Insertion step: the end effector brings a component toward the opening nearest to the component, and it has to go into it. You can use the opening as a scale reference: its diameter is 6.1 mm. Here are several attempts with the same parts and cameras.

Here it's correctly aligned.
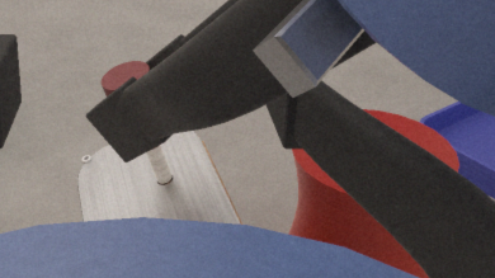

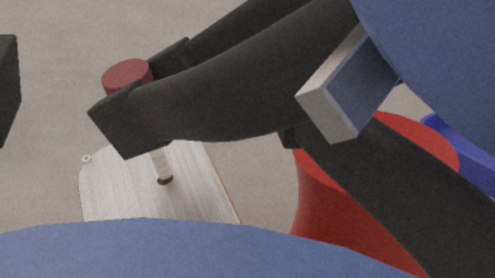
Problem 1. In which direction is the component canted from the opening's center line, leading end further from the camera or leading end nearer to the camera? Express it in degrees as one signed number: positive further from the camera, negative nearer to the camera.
0.7

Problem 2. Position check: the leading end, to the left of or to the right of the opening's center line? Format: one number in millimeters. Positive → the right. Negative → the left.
0.8

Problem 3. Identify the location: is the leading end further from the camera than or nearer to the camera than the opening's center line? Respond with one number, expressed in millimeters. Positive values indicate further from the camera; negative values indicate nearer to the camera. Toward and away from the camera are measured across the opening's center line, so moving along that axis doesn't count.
1.7

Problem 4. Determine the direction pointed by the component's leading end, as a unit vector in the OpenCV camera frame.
[0.31, 0.81, 0.50]

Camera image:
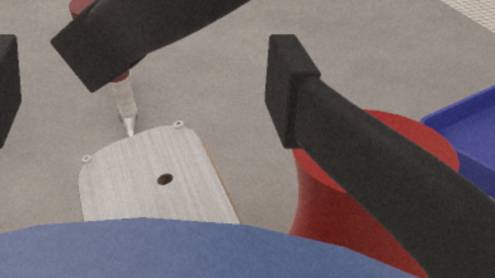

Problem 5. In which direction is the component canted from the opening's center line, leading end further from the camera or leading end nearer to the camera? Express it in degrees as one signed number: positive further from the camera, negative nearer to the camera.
5.4

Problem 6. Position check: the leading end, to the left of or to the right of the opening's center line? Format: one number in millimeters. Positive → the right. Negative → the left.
-3.2

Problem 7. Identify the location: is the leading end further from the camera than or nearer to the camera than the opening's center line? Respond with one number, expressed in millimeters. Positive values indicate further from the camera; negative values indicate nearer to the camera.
4.0

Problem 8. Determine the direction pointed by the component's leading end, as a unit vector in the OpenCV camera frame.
[0.22, 0.79, 0.57]

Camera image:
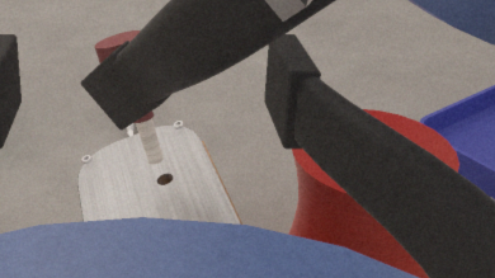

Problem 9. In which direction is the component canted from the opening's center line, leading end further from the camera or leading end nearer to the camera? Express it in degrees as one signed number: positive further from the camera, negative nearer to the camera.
-13.0

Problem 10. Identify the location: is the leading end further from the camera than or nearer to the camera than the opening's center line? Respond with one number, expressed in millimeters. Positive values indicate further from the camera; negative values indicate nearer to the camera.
-2.8

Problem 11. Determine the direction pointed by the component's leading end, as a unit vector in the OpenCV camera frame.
[0.28, 0.92, 0.28]

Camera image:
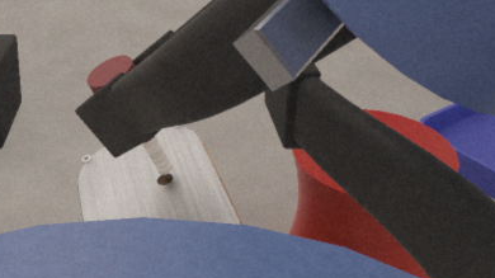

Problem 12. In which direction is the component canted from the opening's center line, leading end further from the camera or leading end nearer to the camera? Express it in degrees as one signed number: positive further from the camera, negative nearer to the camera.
-1.8

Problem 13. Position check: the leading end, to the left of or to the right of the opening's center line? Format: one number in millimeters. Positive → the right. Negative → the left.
1.4

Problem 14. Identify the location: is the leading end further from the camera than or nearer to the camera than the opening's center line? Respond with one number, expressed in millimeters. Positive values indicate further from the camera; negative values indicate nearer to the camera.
1.1

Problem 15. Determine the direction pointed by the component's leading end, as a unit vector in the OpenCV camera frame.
[0.42, 0.78, 0.46]

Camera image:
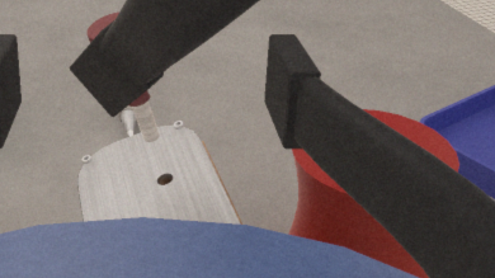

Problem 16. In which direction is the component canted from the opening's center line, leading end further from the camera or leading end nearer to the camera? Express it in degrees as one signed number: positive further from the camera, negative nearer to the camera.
1.4

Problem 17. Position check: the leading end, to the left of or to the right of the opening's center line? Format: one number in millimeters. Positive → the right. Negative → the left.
0.9

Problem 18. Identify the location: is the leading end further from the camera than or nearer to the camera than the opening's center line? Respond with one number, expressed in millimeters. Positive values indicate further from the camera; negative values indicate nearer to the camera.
-0.8

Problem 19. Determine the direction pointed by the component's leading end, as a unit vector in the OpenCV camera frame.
[0.28, 0.81, 0.51]
